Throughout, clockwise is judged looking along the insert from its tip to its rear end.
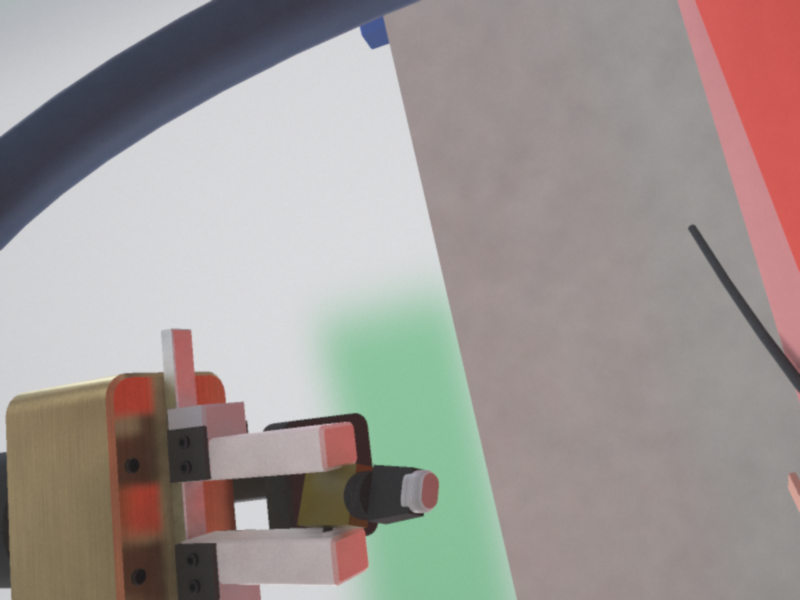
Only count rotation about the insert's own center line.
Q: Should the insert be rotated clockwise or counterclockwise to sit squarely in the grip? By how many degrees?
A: Counterclockwise, 18.8°
